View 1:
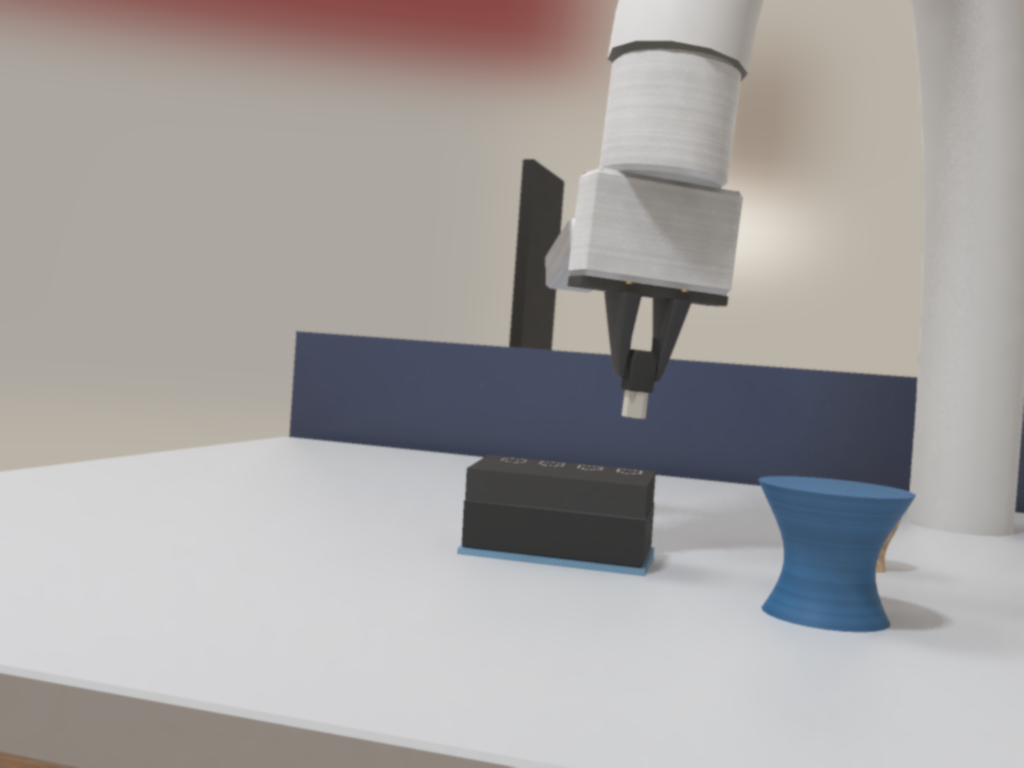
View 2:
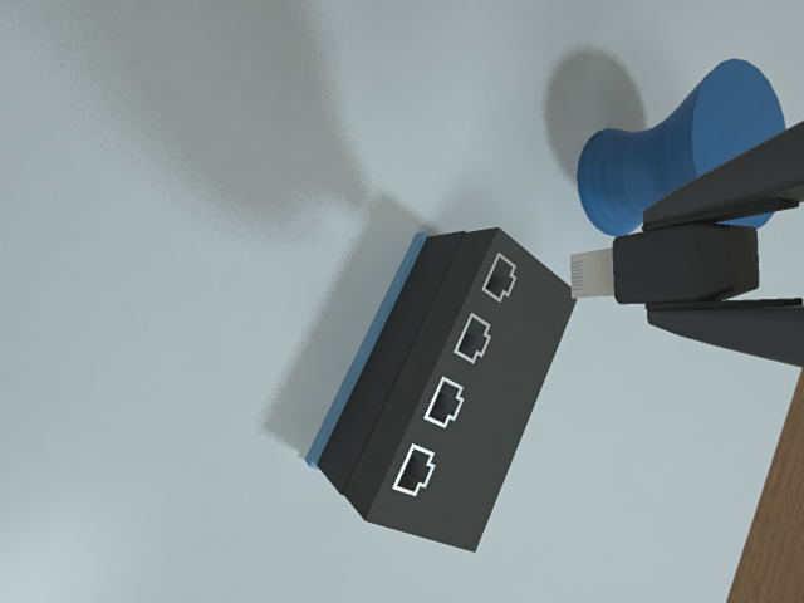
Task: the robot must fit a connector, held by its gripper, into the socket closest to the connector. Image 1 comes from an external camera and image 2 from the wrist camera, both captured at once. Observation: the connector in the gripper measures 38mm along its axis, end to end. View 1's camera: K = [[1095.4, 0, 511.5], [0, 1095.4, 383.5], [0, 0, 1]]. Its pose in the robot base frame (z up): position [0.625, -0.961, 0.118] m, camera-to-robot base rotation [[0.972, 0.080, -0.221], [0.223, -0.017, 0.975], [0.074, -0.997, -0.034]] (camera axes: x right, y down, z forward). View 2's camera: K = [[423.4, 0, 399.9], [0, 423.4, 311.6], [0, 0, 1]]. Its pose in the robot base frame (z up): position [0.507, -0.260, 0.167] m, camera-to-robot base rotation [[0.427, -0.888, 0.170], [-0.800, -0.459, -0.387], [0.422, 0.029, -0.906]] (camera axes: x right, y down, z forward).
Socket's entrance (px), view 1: (629, 471)
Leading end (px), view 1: (633, 417)
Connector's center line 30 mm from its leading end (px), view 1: (640, 365)
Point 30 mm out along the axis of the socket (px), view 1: (633, 419)
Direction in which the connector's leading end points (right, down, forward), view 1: [-0.12, 0.99, 0.04]
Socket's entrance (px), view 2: (499, 277)
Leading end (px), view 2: (579, 276)
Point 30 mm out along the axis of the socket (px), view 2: (574, 276)
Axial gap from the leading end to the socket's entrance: 31.4 mm
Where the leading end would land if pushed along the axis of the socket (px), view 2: (499, 277)
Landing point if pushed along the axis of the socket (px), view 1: (629, 471)
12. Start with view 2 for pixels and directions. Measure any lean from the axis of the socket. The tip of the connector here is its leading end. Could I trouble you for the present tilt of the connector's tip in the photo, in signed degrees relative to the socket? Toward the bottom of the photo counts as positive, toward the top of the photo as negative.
+5°
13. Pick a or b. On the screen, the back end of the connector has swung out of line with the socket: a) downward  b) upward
b
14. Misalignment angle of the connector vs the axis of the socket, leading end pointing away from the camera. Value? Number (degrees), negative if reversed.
3
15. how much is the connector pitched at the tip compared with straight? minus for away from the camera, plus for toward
-3°
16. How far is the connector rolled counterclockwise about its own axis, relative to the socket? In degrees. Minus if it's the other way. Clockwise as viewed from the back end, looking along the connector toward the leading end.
30
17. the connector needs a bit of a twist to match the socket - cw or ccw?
cw
